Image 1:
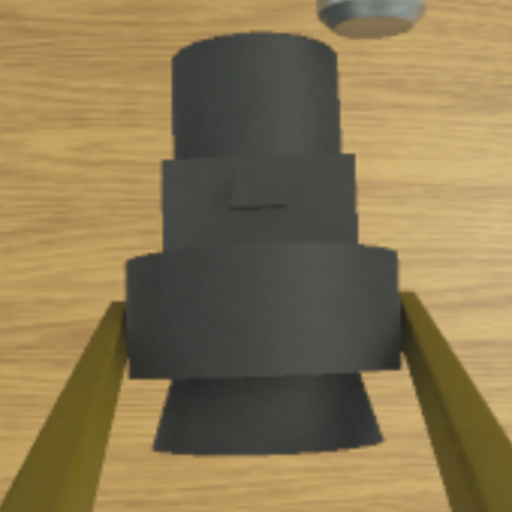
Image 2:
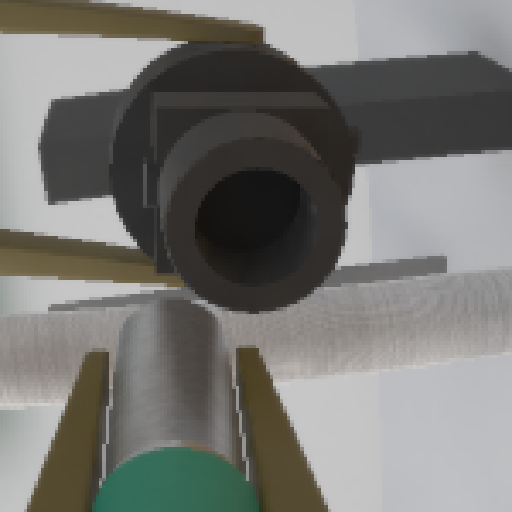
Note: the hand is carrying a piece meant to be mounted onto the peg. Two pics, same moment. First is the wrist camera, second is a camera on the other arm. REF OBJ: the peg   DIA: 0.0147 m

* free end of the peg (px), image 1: (373, 28)
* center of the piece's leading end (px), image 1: (254, 58)
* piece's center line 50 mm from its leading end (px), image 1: (266, 411)
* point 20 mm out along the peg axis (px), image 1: (383, 175)
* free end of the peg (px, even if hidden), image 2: (172, 345)
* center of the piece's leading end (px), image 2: (256, 228)
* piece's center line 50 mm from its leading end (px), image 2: (220, 140)
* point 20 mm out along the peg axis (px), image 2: (170, 293)
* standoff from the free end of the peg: 0.6 mm
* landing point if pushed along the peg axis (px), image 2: (257, 229)
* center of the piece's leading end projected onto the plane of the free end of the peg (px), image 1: (253, 54)

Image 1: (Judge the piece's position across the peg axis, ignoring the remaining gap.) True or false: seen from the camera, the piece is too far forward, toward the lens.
False

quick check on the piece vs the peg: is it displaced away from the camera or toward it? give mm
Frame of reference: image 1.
away from the camera, 9.7 mm

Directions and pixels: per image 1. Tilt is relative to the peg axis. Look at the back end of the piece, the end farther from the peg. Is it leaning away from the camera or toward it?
Toward it

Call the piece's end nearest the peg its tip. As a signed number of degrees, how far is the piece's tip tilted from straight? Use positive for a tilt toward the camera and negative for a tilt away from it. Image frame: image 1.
-2°

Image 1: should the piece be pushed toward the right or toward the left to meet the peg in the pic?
toward the right

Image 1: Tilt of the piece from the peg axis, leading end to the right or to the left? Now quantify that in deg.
right, 1°

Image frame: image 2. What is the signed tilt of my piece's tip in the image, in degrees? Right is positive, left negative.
2°
